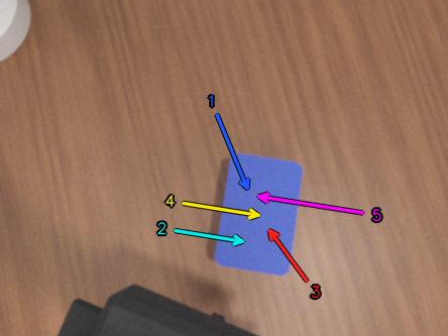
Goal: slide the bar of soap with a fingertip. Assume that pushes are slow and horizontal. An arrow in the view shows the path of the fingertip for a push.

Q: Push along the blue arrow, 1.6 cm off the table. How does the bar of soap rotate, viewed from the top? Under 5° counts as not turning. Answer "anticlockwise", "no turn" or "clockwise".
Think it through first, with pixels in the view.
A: The push goes from (216, 114) to (247, 188).
In the view, it goes mostly down.
The center of mass is at (257, 214).
The push's line passes through the center of mass.
Pushing down, through the center of mass, slides it with almost no turn.
Answer: no turn
